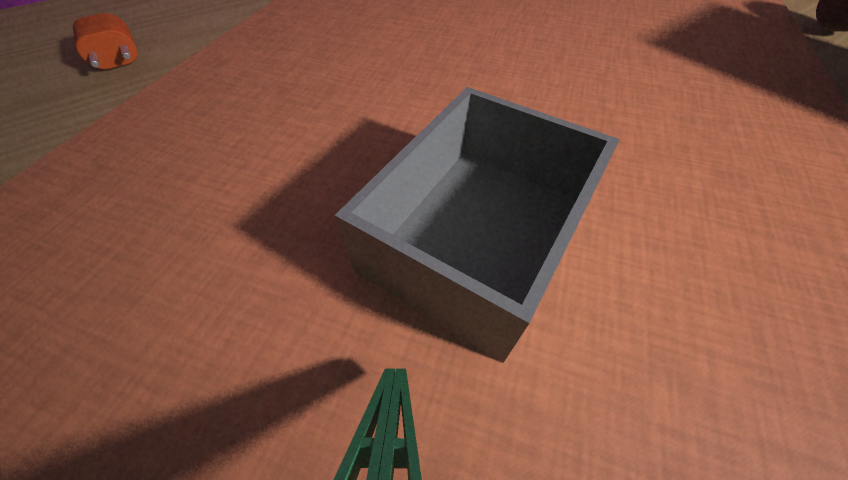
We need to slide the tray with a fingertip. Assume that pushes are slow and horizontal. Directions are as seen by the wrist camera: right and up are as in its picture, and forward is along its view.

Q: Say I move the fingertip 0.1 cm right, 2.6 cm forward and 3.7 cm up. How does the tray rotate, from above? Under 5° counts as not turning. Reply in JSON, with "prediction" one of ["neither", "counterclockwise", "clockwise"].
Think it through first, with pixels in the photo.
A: The push goes from [395, 375] to [403, 258].
In the photo, it goes mostly up.
The center of mass is at [481, 214]. Projected to the push's height, it's at [480, 218].
The push's line passes left of the center of mass.
Pushing up, left of the center of mass, turns it clockwise.
Answer: {"prediction": "clockwise"}
